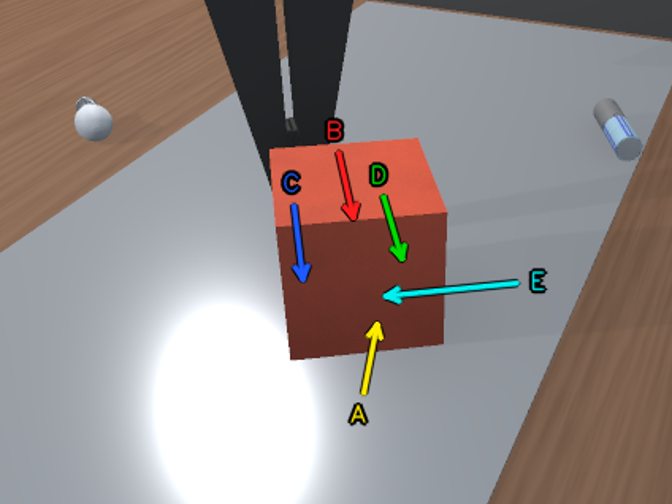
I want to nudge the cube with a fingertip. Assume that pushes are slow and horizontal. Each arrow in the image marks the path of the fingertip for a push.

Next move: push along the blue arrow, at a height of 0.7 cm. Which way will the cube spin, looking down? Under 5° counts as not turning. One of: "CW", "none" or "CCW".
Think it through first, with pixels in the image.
The push goes from [294, 205] to [302, 279].
In the image, it goes mostly down.
The center of mass is at [355, 246]. Projected to the push's height, it's at [358, 293].
The push's line passes left of the center of mass.
Pushing down, left of the center of mass, turns it counterclockwise.
Answer: CCW
